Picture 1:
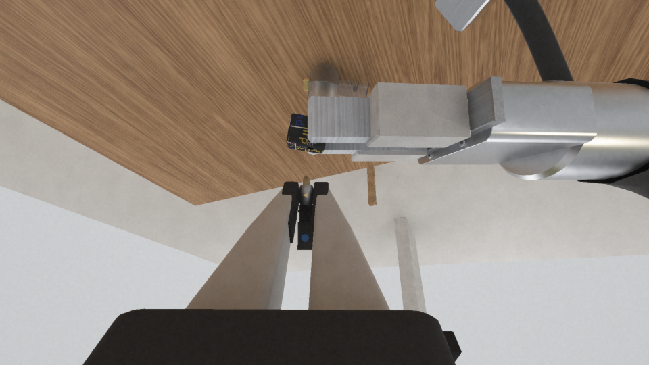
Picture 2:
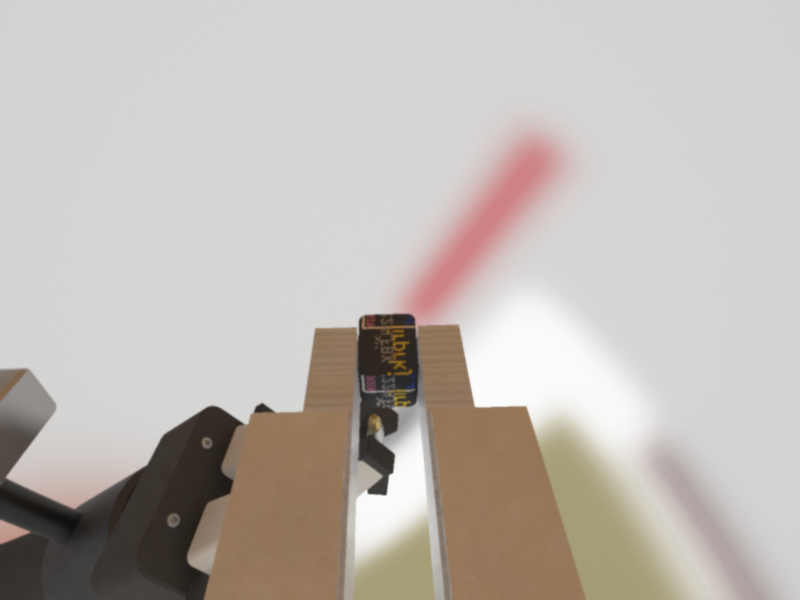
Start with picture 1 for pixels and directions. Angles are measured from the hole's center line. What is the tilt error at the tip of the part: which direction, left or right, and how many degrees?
Left, 8.4°
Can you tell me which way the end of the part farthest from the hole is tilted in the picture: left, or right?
Right
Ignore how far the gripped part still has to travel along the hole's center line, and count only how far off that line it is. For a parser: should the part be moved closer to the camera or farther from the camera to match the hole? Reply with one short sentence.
It should be moved farther from the camera.
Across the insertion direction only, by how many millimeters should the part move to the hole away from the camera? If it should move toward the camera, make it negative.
+3.9 mm
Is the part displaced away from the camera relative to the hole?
No
